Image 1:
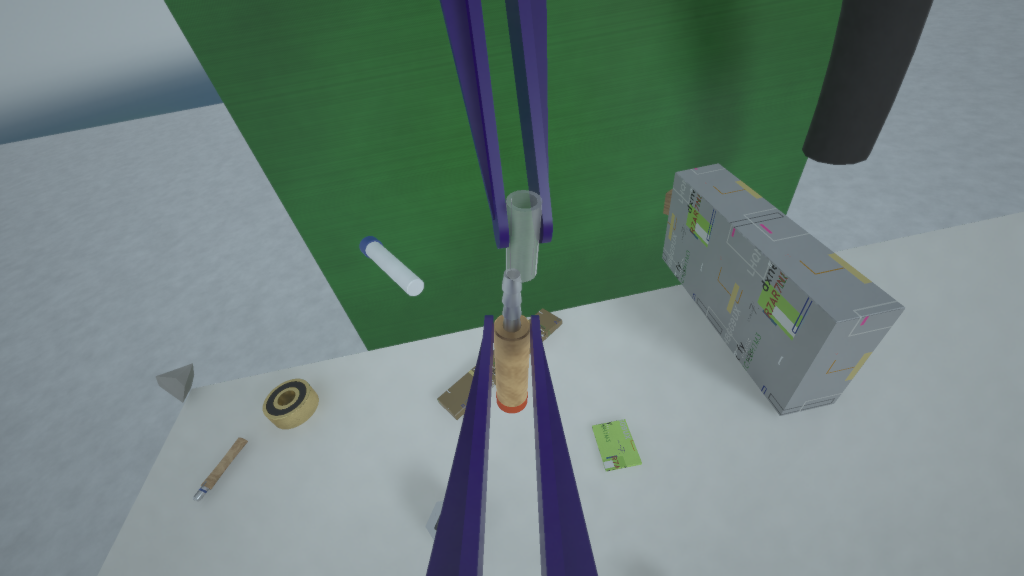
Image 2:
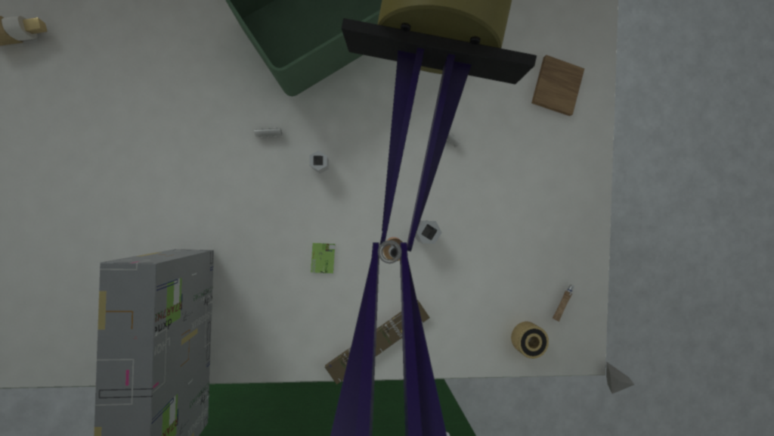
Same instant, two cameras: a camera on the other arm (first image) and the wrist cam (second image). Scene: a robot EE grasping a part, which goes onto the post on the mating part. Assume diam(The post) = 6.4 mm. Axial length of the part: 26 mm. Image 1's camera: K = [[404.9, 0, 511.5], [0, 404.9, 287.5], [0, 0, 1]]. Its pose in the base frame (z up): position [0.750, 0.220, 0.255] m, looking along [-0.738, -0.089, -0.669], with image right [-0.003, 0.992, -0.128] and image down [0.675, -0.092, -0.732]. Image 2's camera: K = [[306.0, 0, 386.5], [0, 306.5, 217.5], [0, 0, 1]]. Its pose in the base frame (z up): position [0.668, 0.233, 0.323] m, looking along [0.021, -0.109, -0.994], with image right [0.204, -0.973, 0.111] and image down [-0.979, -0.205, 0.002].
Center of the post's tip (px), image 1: [512, 273]
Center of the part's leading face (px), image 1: [521, 271]
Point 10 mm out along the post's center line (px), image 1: [512, 247]
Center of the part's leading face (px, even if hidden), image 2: [389, 252]
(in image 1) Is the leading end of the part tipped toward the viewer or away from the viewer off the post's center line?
Away
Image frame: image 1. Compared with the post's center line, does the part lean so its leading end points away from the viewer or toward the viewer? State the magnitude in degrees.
Away, 3.9°
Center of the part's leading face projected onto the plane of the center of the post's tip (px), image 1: [521, 272]
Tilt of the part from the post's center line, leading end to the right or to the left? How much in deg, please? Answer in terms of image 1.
Left, 0.8°
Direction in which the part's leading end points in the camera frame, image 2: [0.01, 0.12, 0.99]
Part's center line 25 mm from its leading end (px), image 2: [389, 251]
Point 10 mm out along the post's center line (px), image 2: [395, 254]
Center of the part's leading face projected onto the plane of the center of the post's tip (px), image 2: [389, 252]
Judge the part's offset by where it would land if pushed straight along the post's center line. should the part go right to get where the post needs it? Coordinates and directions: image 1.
no
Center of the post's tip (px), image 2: [395, 252]
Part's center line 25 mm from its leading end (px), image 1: [524, 203]
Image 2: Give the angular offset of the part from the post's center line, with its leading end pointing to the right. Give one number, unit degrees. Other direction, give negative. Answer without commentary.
0.0
